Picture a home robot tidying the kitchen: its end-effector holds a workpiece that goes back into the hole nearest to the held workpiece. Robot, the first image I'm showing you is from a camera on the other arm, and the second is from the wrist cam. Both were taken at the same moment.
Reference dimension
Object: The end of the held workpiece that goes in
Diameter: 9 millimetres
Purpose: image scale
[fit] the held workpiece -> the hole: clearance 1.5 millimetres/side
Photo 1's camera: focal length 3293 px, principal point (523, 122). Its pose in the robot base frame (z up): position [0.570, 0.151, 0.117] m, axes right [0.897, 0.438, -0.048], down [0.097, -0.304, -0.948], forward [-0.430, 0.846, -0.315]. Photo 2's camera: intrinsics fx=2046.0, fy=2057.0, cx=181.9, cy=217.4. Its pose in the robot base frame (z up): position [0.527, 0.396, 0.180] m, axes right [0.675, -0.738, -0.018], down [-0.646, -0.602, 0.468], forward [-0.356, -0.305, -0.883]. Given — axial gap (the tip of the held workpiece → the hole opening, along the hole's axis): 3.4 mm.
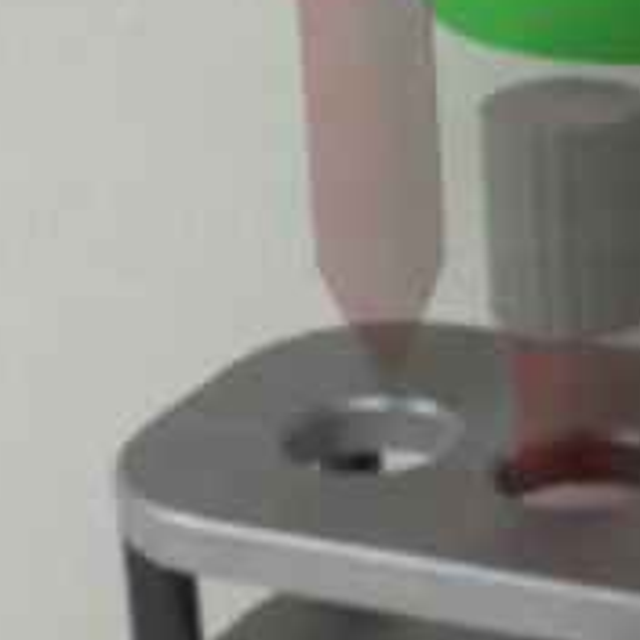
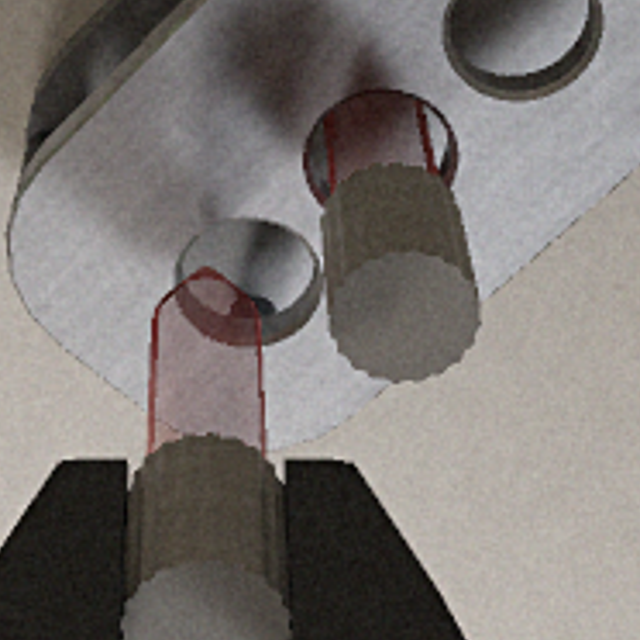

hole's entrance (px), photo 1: (369, 433)
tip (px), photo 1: (387, 365)
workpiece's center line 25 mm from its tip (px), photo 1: (366, 29)
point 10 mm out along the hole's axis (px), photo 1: (360, 301)
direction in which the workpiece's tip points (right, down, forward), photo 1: [0.04, 0.95, 0.32]
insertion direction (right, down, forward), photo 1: [0.05, 0.95, 0.32]
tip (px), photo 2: (206, 278)
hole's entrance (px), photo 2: (248, 283)
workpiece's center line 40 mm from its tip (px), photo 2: (206, 567)
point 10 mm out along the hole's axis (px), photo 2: (249, 343)
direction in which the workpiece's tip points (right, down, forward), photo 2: [0.01, -0.47, 0.88]
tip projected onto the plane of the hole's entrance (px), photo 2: (206, 258)
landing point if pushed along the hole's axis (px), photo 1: (390, 409)
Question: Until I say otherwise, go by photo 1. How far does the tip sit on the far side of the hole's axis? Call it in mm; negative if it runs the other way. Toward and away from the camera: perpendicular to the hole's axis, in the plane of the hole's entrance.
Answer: 4.1
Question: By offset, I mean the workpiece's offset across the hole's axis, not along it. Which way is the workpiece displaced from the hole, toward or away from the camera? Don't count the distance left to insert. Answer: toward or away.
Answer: away
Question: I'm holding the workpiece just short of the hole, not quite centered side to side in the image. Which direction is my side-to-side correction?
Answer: Leftward.
